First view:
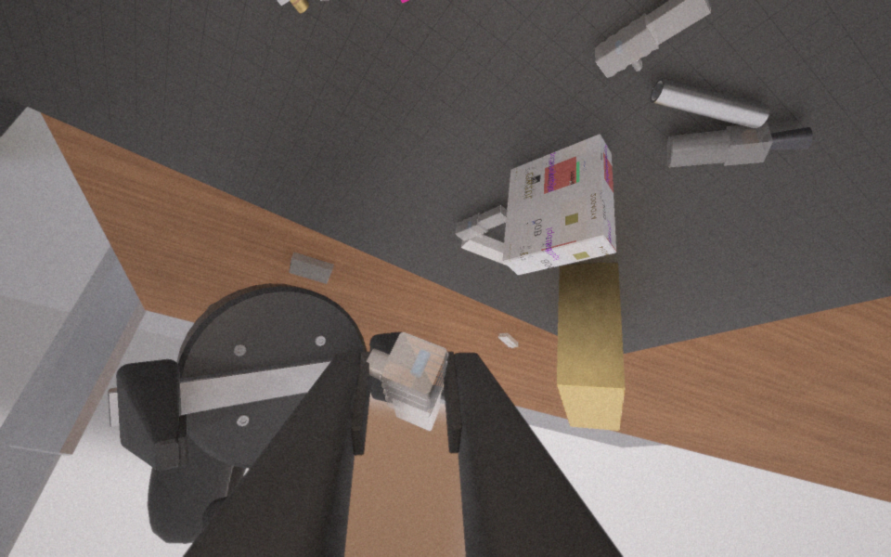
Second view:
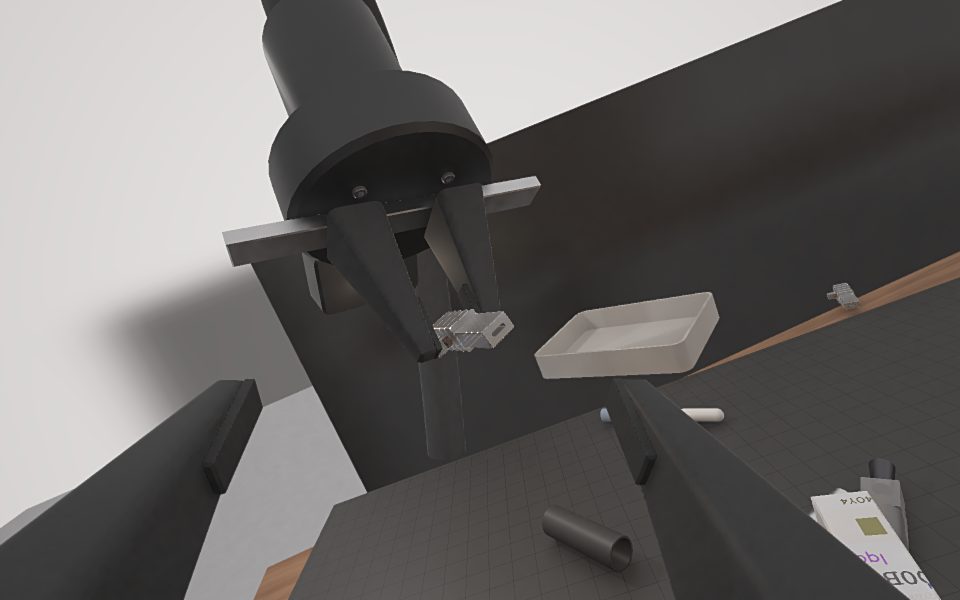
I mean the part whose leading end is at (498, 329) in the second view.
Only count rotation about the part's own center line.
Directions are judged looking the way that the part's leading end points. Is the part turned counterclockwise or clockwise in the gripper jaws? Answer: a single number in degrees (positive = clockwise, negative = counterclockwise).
24

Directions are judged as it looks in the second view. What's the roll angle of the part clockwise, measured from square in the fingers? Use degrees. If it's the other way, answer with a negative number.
-24

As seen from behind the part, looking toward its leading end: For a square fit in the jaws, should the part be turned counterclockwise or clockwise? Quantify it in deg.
24° counterclockwise

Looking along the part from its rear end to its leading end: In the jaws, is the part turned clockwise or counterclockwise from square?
clockwise

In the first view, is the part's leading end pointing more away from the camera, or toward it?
away

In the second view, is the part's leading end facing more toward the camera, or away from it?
toward
